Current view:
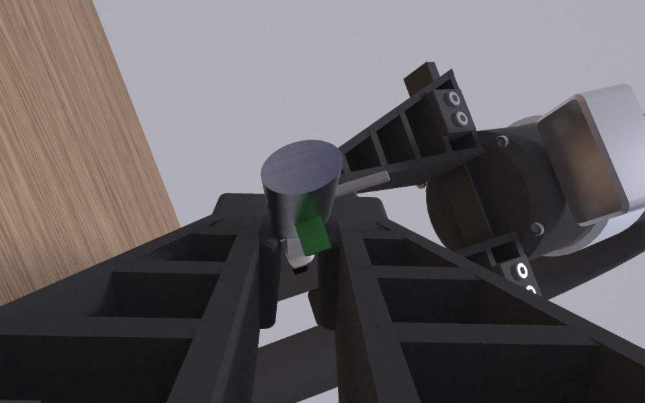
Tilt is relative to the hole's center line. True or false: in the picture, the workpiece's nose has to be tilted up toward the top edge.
True
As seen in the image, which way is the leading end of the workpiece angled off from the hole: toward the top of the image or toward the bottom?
bottom
